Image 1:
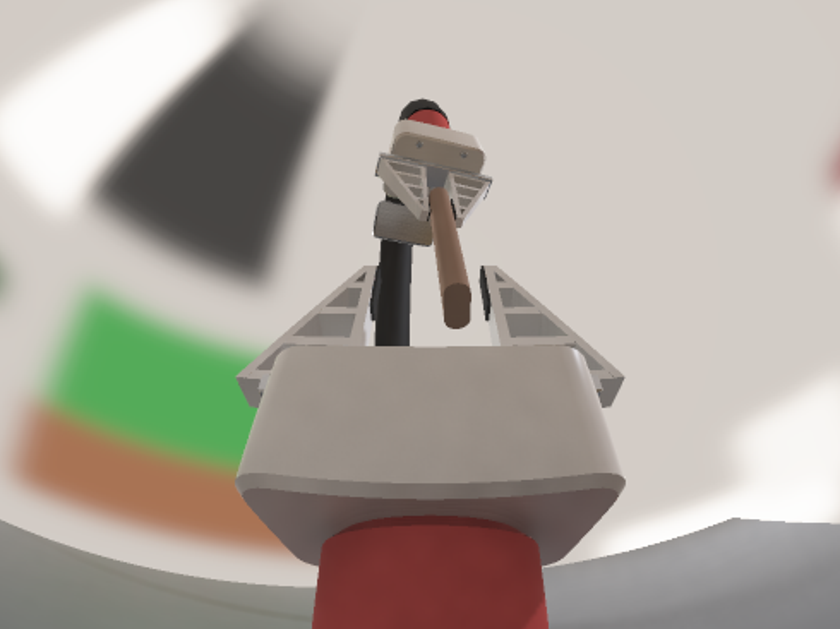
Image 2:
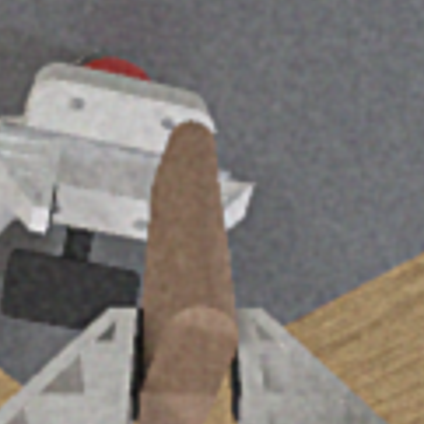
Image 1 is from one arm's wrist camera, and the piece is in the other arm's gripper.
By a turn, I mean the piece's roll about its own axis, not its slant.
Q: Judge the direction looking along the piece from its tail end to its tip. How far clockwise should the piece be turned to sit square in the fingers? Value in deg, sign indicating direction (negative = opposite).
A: -18
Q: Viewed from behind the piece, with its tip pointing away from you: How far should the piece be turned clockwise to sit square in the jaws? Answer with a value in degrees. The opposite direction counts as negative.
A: -18
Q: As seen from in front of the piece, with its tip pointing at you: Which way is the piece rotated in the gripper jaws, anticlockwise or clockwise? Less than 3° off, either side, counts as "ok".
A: Anticlockwise
